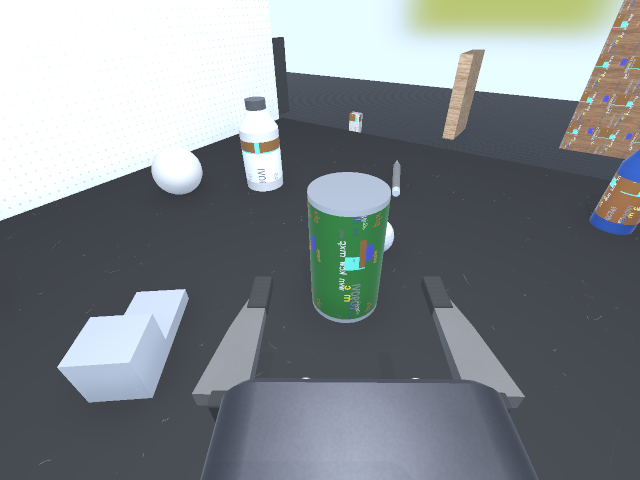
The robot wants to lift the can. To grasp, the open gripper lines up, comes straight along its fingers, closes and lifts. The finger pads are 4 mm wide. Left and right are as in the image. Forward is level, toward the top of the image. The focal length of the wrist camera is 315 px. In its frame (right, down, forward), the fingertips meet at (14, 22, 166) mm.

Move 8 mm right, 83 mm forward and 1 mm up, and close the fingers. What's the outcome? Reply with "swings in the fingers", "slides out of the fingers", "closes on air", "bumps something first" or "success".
slides out of the fingers

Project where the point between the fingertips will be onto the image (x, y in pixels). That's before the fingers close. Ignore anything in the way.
(350, 201)

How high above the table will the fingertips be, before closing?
123 mm

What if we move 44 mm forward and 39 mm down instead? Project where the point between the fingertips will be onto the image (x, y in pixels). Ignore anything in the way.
(340, 277)

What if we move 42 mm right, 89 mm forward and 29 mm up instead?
(399, 160)

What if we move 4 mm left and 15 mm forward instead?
(337, 262)

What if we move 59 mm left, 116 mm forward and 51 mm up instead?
(257, 120)

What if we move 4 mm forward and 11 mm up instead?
(346, 259)

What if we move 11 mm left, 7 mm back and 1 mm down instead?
(326, 292)

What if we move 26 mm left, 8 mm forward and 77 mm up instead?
(286, 129)

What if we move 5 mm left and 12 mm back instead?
(339, 298)
